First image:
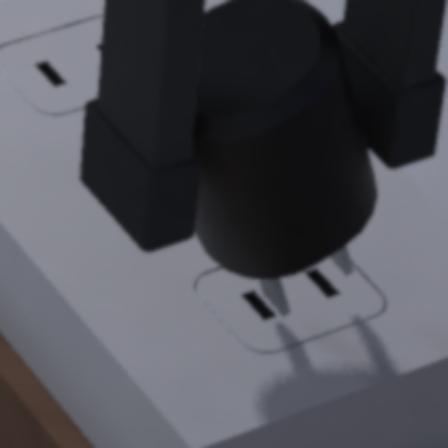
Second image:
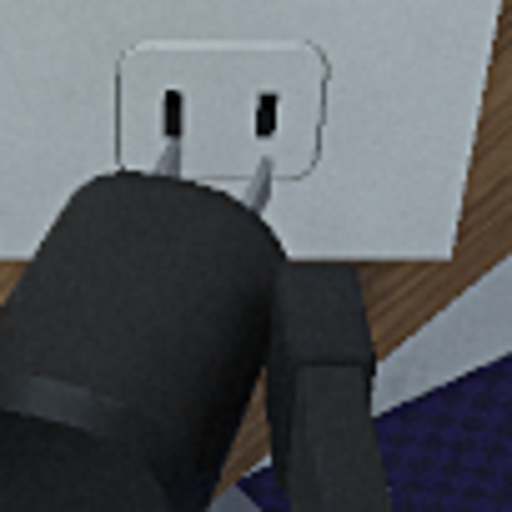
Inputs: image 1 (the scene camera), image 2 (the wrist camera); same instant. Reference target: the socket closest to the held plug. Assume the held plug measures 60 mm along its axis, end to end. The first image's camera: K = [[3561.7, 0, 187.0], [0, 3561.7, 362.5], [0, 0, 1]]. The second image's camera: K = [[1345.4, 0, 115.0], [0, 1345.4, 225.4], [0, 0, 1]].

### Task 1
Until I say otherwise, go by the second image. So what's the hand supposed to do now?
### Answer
Tilt the held plug's back end 20° right, pivoting on its leading end. Move the held plug 0.5 mm right and 4.4 mm closer to the camera. Then guide it straight in.
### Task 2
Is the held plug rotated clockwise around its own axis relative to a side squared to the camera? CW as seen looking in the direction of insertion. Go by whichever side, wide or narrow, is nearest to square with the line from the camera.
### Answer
no
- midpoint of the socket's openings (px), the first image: (290, 294)
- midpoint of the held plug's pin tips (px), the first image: (308, 284)
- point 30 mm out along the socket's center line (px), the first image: (308, 155)
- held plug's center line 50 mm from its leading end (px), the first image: (252, 94)
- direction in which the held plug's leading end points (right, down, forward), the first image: [0.20, 0.57, 0.80]
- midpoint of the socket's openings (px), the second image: (220, 115)
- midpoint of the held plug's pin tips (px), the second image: (221, 165)
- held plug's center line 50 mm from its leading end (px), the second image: (90, 424)
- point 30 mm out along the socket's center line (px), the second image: (235, 251)
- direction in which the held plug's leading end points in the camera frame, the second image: [0.34, -0.60, 0.73]
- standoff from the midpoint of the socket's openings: 5.7 mm
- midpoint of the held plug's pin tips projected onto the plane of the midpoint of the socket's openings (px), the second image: (219, 142)
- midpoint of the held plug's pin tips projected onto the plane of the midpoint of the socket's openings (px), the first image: (305, 309)
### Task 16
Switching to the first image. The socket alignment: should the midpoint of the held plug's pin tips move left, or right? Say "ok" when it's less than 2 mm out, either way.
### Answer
left
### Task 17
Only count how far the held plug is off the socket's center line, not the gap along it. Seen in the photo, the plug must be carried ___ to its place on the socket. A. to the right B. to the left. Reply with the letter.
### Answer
B
